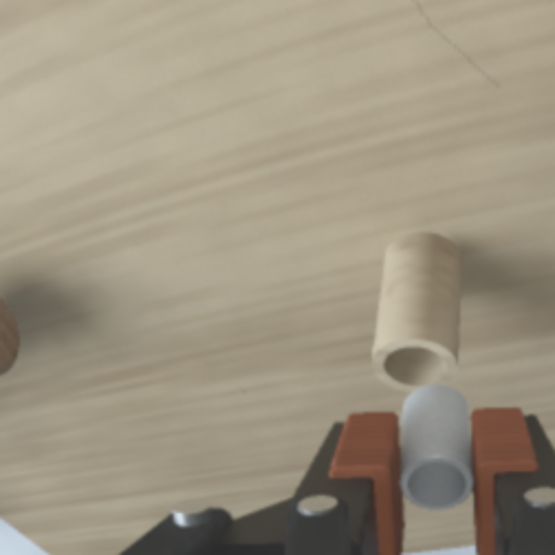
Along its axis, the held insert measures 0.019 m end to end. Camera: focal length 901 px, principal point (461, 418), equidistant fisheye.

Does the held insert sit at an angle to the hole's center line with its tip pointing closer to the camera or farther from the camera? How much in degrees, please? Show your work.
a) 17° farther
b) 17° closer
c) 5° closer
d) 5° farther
If it were straight, the held insert would be seen about 54° from end-on
It's seen about 37° from end-on
Its back end leans 54 - 37 = 17° closer to the camera, so its tip points farther from the camera
Final answer: a
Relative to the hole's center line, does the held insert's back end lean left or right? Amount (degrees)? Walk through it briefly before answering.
Tip at (435, 411)
10 mm back along its center line: (436, 448)
If it were straight, that would be at (432, 460)
The difference has a component of 2.3 px right
At about 6.1 px/mm, that's 2.3 / 6.1 = 0.4 mm
Its back end leans asin(0.4 / 10) = 2° that way, so its tip points left
Final answer: 2° right
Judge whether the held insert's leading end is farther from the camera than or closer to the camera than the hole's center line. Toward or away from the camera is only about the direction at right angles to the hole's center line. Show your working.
Tip at (435, 411), hole at (414, 366)
Gap along the axis ≈ 13.8 mm
Pushed straight in, it lands at (439, 349)
Its miss has a component of 18.7 px closer to the camera
Scale that way ≈ 3.43 px/mm
Offset = 18.7 / 3.43 = 5.5 mm
Final answer: Closer
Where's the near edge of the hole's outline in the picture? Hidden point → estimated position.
(415, 346)
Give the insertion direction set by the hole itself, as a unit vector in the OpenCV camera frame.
[0.03, -0.82, 0.58]
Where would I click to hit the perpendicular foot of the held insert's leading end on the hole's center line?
(410, 427)
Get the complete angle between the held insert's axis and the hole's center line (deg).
18
